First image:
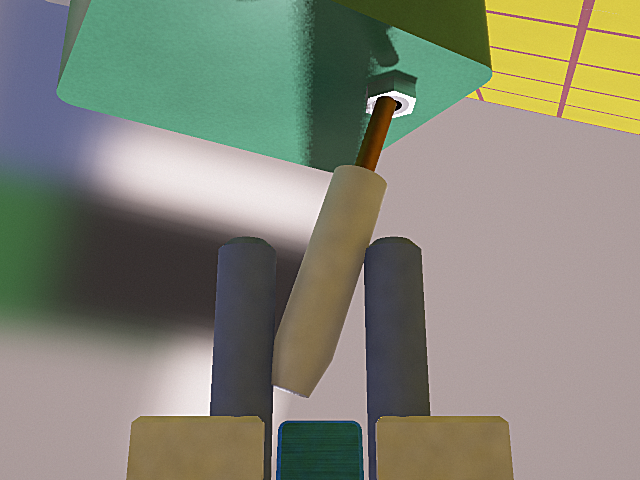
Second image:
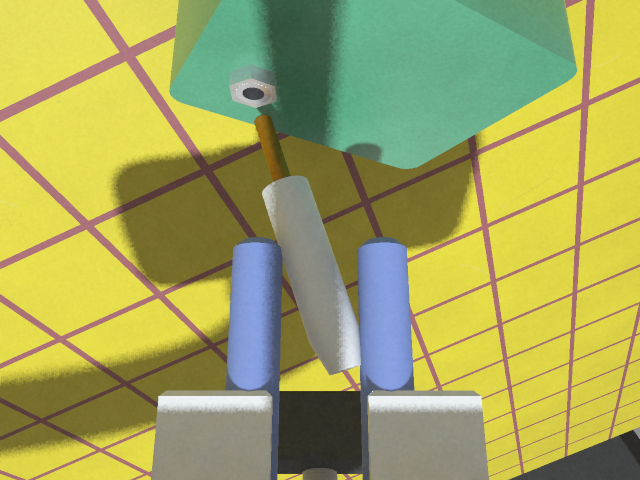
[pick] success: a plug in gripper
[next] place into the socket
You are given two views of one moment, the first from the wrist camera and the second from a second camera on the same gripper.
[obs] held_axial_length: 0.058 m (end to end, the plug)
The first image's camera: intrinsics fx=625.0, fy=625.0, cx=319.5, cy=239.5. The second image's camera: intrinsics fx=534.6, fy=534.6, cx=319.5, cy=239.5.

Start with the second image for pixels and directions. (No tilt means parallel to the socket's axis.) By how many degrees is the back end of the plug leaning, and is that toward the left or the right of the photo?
18.1°, toward the right.
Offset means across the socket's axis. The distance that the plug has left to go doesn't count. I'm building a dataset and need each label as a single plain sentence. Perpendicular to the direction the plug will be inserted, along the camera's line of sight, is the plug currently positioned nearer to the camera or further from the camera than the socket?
It is positioned further from the camera.
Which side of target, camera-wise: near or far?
Far.
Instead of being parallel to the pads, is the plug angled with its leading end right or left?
Left
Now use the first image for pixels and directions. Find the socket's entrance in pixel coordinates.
(390, 105)
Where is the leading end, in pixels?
(387, 99)
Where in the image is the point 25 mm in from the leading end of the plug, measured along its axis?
(349, 212)
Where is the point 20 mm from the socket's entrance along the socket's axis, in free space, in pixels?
(394, 196)
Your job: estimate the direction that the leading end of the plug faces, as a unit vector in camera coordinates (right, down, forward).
[0.31, -0.90, 0.32]
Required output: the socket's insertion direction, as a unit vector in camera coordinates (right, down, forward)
[0.00, -0.95, 0.32]
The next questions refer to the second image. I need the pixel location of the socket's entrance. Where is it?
(253, 93)
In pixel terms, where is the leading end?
(261, 117)
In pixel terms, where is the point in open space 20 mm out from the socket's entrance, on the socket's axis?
(249, 177)
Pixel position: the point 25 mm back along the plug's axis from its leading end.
(294, 216)
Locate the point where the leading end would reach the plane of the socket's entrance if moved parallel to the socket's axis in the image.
(262, 109)
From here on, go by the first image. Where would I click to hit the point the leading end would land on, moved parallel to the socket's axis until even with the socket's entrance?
(387, 89)
